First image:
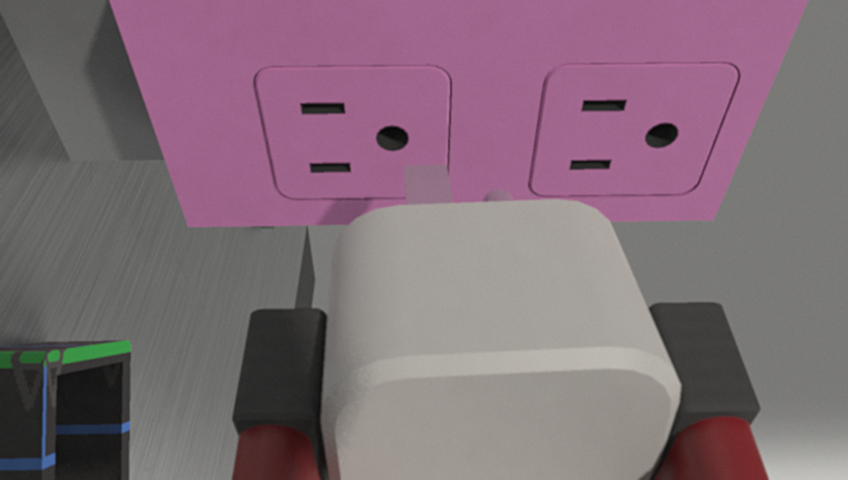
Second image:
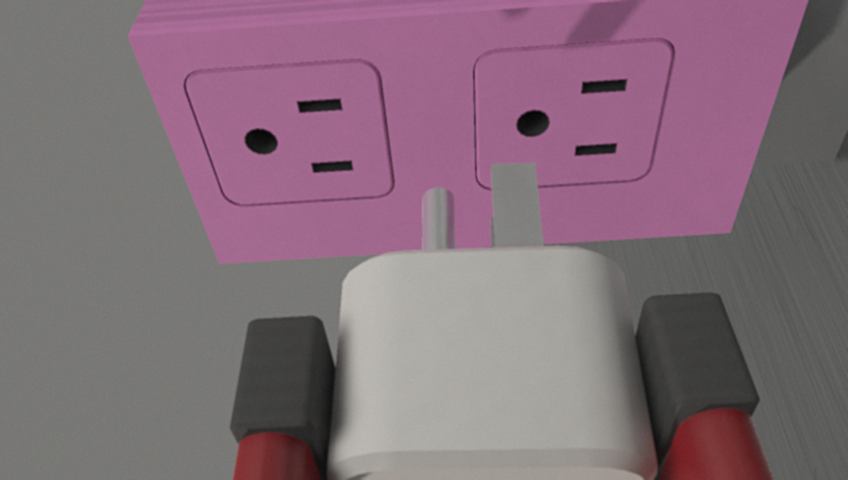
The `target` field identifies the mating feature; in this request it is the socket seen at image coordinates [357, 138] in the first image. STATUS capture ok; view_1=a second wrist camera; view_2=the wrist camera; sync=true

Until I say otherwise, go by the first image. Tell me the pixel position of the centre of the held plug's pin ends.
x=458, y=202
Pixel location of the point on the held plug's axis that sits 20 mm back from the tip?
x=473, y=289
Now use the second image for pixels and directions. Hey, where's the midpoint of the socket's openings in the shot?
x=568, y=121
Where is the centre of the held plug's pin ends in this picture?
x=477, y=193
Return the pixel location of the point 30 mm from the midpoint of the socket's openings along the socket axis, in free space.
x=602, y=252
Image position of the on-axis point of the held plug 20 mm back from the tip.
x=482, y=308
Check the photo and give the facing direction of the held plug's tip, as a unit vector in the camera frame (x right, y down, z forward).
[0.01, -0.83, 0.56]
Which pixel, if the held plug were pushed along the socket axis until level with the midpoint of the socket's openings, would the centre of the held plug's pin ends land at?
x=470, y=130
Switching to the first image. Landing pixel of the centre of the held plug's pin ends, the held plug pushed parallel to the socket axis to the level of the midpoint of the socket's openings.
x=454, y=135
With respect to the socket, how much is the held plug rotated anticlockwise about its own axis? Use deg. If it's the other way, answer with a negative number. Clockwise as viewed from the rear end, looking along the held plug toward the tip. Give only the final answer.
0
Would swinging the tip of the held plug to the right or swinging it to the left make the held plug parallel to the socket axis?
Right
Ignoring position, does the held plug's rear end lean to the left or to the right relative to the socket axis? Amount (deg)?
2 degrees right
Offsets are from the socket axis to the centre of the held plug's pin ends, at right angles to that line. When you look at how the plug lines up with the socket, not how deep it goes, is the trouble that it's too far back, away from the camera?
No
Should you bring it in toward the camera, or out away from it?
Out away from it
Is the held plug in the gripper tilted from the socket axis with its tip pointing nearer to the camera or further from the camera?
Further
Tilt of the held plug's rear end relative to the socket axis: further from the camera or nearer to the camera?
Nearer
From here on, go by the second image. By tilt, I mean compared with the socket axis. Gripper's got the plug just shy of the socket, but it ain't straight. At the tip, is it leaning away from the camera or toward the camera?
Toward
